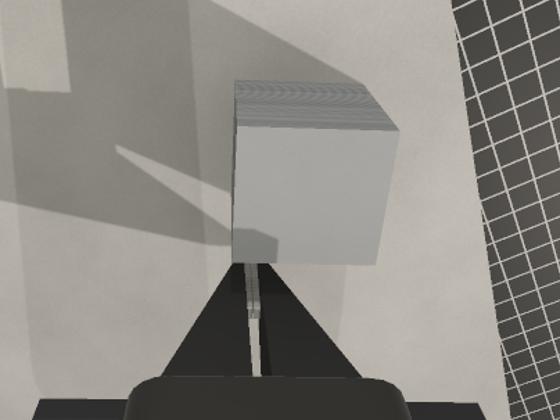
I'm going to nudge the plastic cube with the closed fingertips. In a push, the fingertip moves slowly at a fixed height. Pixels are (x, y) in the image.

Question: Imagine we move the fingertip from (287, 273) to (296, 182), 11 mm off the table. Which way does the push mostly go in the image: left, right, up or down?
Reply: up

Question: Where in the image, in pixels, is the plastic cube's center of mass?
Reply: (301, 167)

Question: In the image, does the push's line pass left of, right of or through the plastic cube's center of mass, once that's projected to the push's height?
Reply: Through it

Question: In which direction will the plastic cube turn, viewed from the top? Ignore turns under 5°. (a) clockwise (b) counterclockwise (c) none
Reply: c
